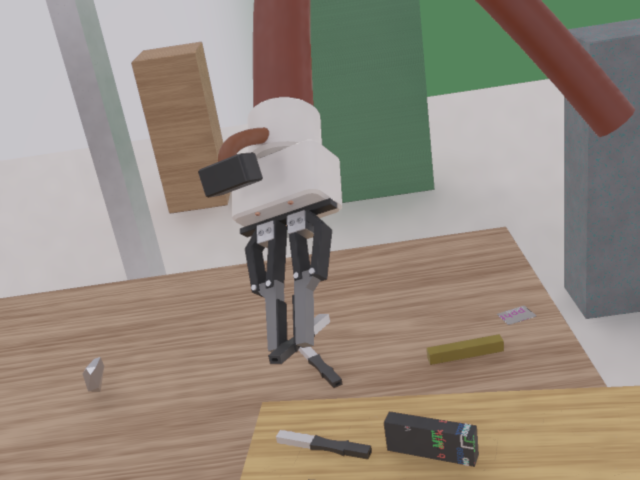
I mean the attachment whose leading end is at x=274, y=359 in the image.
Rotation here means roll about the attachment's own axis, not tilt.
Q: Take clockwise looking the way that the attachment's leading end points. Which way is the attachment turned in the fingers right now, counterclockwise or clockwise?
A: Counterclockwise
